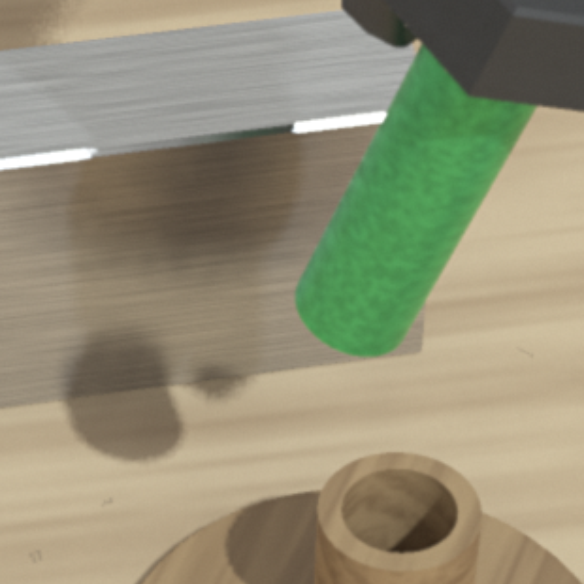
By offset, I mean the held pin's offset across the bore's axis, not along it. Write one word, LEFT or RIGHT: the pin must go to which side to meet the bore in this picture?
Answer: RIGHT

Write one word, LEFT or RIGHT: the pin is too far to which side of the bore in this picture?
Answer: LEFT

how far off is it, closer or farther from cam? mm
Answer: farther, 2 mm

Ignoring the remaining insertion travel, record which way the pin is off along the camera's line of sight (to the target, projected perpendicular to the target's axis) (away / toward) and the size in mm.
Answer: Away, 2 mm

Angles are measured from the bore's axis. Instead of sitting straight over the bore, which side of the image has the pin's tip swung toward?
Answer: Left

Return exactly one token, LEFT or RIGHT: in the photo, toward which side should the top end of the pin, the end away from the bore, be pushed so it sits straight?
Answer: LEFT

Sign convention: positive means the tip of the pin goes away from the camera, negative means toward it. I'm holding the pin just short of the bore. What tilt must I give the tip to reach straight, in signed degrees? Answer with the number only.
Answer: -4.7

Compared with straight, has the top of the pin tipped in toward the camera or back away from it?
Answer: It has tipped 4.7 degrees in toward the camera.
